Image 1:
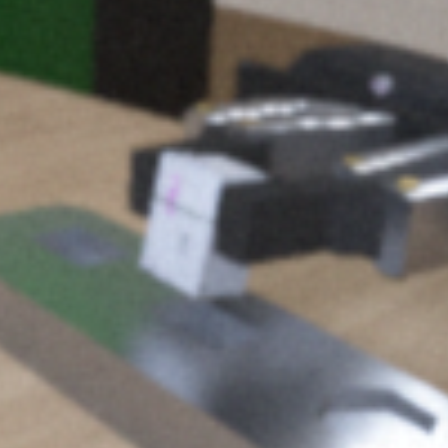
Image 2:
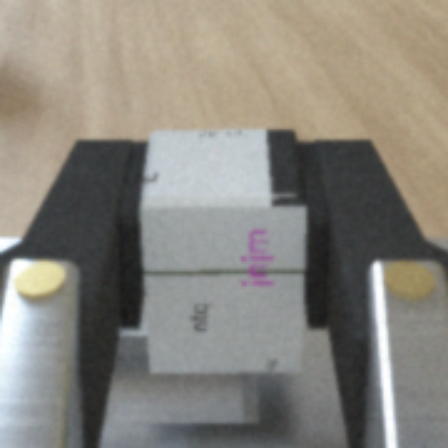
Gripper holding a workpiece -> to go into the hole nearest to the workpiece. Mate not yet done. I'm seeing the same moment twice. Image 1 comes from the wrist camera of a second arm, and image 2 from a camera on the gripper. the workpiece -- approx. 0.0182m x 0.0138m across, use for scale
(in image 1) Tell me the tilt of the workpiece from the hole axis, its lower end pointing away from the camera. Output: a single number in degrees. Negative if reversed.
-5

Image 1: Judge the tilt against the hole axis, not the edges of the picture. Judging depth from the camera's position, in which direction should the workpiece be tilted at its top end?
Toward the camera's position

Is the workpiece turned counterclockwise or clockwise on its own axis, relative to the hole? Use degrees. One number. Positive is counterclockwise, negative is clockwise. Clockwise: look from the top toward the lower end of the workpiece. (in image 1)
0

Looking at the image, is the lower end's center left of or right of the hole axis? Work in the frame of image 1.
left

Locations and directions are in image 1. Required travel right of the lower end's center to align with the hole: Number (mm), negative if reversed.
+5

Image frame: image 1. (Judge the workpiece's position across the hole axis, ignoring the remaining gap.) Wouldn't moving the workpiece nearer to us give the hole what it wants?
Yes

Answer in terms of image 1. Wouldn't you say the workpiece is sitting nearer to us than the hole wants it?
No

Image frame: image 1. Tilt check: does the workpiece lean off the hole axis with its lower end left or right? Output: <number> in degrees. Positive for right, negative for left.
-7

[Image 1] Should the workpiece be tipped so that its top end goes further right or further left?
left
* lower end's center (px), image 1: [191, 282]
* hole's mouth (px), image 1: [211, 319]
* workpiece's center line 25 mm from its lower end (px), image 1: [215, 169]
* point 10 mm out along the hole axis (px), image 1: [216, 275]
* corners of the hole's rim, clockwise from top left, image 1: [154, 309], [208, 295], [269, 329], [215, 345]
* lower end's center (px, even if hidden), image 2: [225, 330]
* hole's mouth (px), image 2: [166, 365]
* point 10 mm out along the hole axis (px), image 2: [165, 298]
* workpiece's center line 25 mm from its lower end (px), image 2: [223, 170]
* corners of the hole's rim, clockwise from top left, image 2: [99, 325], [240, 324], [243, 411], [82, 412]
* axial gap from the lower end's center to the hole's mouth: 5 mm
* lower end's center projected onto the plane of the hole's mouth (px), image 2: [225, 367]
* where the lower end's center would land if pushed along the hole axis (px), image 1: [189, 305]

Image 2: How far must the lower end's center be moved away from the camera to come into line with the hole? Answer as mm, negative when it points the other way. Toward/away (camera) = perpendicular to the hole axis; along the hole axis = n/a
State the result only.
+1
